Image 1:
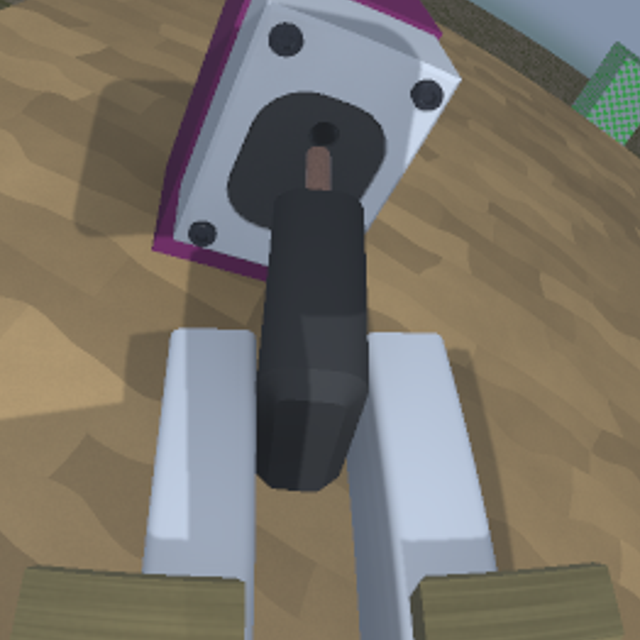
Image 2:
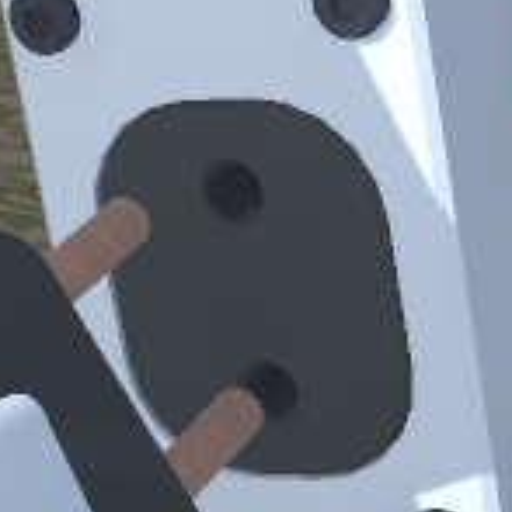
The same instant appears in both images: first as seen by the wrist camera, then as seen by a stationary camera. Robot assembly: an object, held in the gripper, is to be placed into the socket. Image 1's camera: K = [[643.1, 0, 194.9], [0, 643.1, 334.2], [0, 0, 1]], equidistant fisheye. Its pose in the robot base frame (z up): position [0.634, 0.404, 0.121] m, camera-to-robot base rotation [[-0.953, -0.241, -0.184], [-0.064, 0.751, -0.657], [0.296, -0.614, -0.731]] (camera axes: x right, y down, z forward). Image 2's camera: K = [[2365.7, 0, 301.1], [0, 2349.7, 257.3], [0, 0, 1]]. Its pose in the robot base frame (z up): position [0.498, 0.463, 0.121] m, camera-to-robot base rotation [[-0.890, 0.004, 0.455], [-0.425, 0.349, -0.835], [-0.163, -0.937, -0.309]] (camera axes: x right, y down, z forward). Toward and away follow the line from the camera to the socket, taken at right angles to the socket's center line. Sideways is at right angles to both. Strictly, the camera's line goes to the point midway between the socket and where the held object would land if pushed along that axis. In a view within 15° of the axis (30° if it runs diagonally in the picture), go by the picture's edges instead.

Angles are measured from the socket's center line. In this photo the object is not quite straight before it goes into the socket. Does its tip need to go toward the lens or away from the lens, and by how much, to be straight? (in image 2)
Away from the lens, 6°
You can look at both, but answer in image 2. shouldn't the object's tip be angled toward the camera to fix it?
no
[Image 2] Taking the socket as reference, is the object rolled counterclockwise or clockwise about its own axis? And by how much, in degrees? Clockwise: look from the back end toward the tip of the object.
20° counterclockwise
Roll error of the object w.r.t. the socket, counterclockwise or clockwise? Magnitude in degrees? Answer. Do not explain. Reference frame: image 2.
20° counterclockwise
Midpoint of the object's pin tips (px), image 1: (314, 192)
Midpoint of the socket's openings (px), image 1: (305, 170)
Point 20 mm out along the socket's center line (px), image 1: (312, 231)
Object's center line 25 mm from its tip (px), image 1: (311, 290)
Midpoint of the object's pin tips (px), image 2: (187, 313)
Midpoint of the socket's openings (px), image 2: (250, 294)
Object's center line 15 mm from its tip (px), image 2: (95, 402)
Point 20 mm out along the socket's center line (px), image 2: (141, 383)
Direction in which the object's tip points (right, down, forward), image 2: [0.45, -0.45, 0.77]
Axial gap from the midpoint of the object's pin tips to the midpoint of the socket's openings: 11 mm
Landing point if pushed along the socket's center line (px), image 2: (245, 267)
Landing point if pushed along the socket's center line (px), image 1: (310, 161)
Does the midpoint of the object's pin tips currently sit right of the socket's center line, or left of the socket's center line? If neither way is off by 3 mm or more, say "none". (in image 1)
none
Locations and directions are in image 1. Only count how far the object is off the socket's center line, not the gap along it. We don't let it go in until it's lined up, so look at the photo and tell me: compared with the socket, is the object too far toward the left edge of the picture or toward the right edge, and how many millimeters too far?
Toward the right edge, 1 mm
